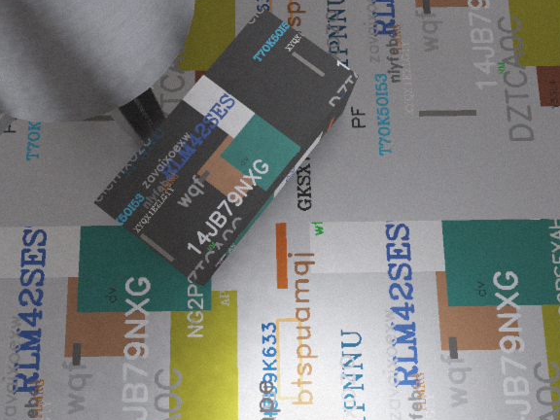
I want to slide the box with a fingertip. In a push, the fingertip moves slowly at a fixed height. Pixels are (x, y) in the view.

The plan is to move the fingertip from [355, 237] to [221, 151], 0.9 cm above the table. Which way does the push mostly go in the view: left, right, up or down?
left

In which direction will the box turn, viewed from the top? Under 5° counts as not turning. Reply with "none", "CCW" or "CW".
none
